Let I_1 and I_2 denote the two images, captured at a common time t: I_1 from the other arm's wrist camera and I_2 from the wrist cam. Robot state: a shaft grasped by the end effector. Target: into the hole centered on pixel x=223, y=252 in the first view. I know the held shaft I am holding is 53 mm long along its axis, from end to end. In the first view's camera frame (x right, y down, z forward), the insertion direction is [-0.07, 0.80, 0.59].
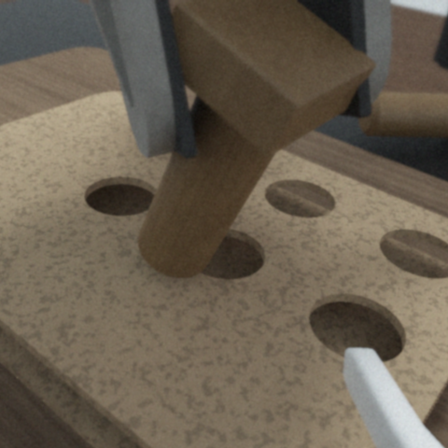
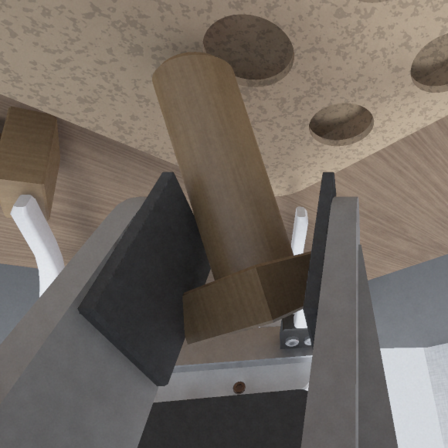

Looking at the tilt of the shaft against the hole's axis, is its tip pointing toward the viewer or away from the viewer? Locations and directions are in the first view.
away
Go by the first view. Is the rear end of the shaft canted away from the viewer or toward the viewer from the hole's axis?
toward
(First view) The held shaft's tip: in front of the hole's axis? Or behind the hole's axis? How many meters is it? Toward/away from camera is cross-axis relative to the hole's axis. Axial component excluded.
in front, 0.0044 m
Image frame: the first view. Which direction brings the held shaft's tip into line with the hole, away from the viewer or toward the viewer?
away
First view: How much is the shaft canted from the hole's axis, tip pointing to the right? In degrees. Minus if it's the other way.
-16
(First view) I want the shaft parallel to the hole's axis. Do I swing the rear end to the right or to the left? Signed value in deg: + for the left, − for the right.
16
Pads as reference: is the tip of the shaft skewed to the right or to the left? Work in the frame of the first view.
left
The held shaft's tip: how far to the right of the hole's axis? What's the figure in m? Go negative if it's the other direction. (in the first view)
-0.0111
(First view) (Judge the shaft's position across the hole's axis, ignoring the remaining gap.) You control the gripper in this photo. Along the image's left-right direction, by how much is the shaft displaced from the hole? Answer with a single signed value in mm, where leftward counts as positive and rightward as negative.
+11.1 mm
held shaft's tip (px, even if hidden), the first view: (171, 251)
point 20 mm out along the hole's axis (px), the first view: (234, 172)
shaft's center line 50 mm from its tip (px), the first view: (274, 50)
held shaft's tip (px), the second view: (192, 70)
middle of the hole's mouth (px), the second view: (250, 54)
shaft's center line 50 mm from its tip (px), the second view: (267, 303)
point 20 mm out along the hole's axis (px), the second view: (254, 132)
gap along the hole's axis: 0.0023 m
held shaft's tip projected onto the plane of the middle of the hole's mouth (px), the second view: (192, 62)
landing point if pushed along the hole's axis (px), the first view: (171, 259)
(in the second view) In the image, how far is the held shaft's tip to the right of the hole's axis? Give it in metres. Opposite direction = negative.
-0.0112
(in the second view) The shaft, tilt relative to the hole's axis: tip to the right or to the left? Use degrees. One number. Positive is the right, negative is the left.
-15
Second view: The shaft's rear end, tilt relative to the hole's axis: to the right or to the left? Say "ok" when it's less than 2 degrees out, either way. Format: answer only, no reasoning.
right
